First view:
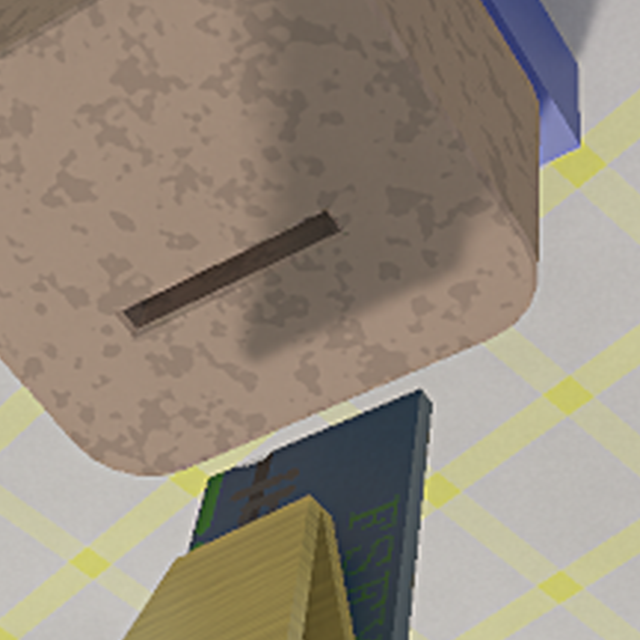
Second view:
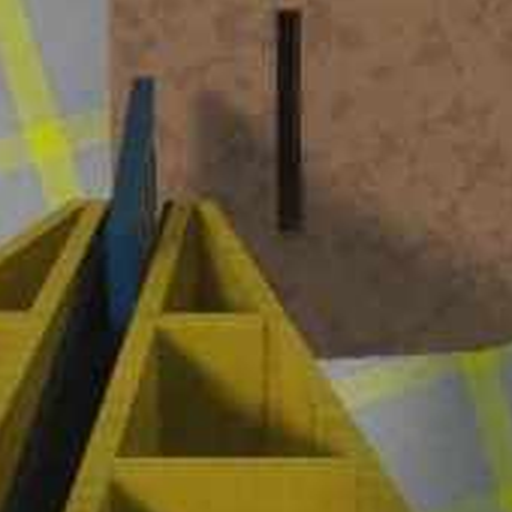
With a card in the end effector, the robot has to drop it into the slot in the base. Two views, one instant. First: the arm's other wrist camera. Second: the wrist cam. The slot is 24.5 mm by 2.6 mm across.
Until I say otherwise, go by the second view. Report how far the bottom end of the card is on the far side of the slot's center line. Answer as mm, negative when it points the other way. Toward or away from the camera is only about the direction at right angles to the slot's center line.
2.2
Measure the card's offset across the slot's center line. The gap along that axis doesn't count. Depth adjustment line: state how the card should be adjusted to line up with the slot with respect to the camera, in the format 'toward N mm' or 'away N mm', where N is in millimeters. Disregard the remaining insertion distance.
toward 2.2 mm
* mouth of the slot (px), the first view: (227, 275)
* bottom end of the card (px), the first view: (317, 440)
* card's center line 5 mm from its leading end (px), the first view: (310, 476)
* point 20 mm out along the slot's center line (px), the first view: (186, 405)
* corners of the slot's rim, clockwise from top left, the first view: (120, 313), (326, 213), (340, 234), (135, 332)
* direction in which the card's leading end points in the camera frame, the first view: [0.12, -0.55, 0.83]
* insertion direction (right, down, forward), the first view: [0.12, -0.55, 0.83]
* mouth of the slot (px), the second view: (289, 124)
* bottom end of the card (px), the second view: (145, 196)
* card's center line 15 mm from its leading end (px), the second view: (137, 273)
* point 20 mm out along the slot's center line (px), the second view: (305, 208)
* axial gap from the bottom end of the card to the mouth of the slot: 10.5 mm
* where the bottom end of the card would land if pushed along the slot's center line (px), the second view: (150, 153)
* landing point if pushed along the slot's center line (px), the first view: (330, 372)
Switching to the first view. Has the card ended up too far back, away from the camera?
Yes
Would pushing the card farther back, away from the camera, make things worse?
Yes
